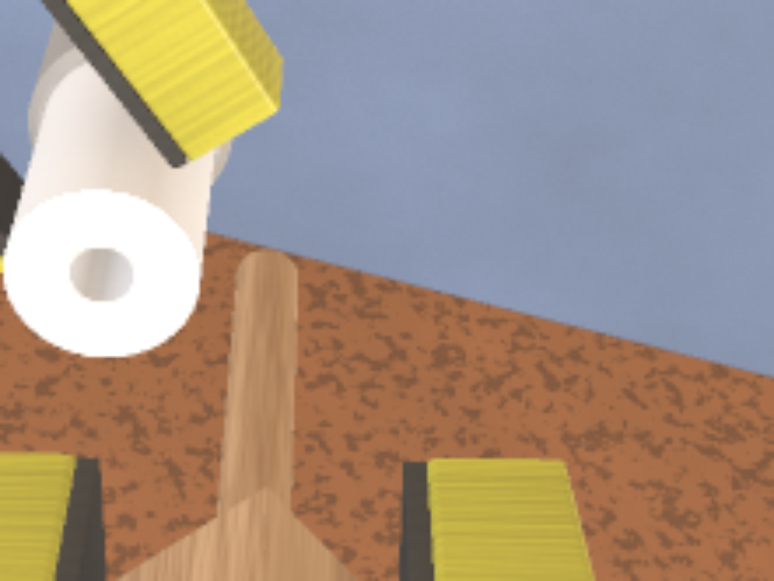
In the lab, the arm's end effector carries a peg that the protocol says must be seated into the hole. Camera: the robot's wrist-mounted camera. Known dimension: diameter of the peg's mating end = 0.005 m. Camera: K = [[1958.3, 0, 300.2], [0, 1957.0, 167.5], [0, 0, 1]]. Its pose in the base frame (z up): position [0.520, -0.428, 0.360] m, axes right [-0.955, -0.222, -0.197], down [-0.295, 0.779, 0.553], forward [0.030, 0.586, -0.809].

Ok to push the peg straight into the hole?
Not yet. Move the peg 13.4 mm left and 2.9 mm away from the camera. Then push it straight in.

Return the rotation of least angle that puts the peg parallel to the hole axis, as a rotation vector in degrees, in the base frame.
[0, 0, 0]

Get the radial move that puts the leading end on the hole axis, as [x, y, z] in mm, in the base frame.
[12.9, 4.1, 2.6]

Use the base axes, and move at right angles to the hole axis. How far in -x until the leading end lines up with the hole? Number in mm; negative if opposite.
-12.9

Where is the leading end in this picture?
(267, 273)

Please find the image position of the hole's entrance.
(101, 278)

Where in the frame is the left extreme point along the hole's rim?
(68, 274)

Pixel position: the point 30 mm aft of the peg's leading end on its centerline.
(254, 508)

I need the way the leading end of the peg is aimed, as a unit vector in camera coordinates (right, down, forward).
[0.02, -0.48, 0.87]

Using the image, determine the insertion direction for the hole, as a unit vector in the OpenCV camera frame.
[0.02, -0.48, 0.87]

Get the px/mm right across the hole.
12.2

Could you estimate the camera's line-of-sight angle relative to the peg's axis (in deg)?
32°

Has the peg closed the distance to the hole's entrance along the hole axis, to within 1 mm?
yes

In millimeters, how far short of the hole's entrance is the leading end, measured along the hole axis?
0.7 mm

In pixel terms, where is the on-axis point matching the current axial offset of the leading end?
(100, 283)

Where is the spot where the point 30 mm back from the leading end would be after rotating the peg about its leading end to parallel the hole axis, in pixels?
(254, 508)

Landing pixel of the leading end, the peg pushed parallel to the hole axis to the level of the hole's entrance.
(267, 269)

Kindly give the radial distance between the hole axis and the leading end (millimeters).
13.7 mm
